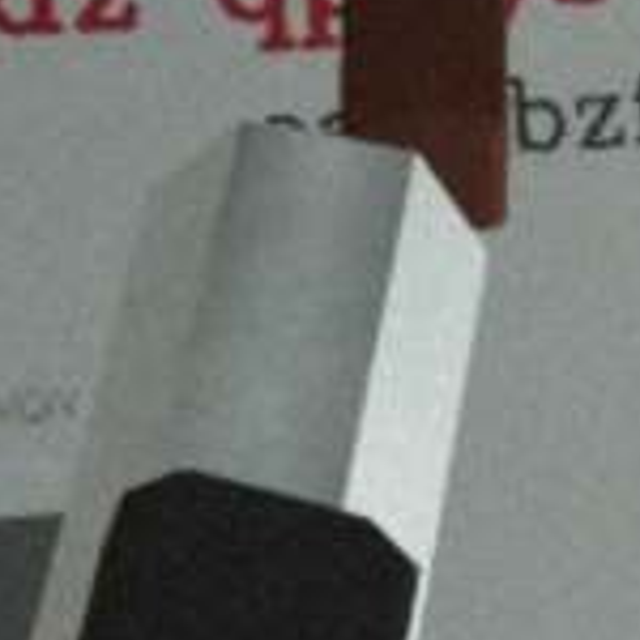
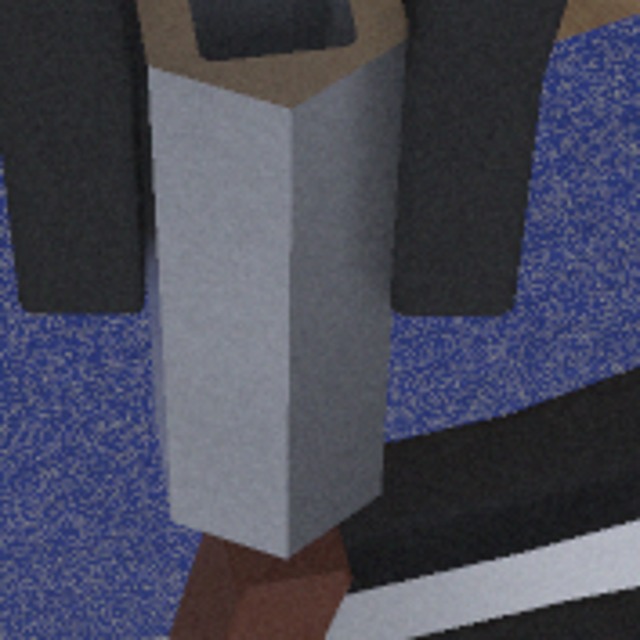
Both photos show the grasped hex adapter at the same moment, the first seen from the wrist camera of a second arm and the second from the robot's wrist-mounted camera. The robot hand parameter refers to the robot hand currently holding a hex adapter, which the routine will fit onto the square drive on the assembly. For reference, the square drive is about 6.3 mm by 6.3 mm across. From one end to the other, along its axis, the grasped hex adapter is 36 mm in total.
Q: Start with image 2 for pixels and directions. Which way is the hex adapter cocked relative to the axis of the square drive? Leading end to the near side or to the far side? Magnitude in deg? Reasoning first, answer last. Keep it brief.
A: Leading end at [267, 460]
30 mm back along its center line: [267, 90]
If it were straight, that would be at [373, 168]
The difference has a component of 42.8 px to the far side
At about 18.93 px/mm, that's 42.8 / 18.93 = 2.3 mm
Its back end leans asin(2.3 / 30) = 4° that way, so its leading end points to the near side
So: 4° to the near side
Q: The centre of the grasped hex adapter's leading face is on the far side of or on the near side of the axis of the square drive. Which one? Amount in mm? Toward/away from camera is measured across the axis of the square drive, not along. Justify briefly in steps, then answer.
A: Image 2: leading end at [267, 460], square drive at [284, 535]
Image 1: leading end at [320, 214], square drive at [424, 185]
Let g be the gap along the axis, d the offset away from image 2's camera, and s the offset to the right in image 2
s ≈ -2.3 mm
In image 2 it looks 3.4 mm out along the axis: 0.44 g + 0.9 d + 0.02 s = 3.4
In image 1 it looks 1.1 mm out along the axis: 0.74 g - 0.37 d - 0.56 s = 1.1
Solving: g = 1.3 mm, d = 3.2 mm
So: 3.2 mm to the far side
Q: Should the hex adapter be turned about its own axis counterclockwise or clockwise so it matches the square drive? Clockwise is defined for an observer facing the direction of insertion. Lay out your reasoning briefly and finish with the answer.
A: Across its leading end, its midline runs from [164, 474] to [370, 447]
Matched to the square drive, that would run from [166, 483] to [367, 438]
So it's rolled about 6° clockwise
So: counterclockwise
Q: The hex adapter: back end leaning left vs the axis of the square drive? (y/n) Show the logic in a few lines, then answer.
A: Leading end at [267, 460]
30 mm back along its center line: [267, 90]
If it were straight, that would be at [373, 168]
The difference has a component of 127.9 px left
At about 22.71 px/mm, that's 127.9 / 22.71 = 5.6 mm
Its back end leans asin(5.6 / 30) = 11° that way, so its leading end points right
So: yes
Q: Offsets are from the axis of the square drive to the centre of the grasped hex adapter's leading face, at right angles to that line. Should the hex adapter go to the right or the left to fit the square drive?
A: It should go to the right.
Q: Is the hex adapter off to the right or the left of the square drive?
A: It's off to the left.
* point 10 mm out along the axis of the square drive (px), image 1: [425, 394]
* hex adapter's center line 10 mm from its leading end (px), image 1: [269, 443]
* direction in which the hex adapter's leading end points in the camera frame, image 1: [0.15, -0.78, 0.60]
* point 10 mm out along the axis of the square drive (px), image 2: [316, 455]
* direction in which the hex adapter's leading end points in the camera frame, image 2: [-0.02, 0.53, 0.85]
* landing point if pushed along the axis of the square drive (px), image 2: [263, 471]
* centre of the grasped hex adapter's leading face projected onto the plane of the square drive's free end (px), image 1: [321, 188]
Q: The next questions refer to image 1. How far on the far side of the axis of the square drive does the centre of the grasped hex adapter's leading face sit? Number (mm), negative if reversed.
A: 0.2
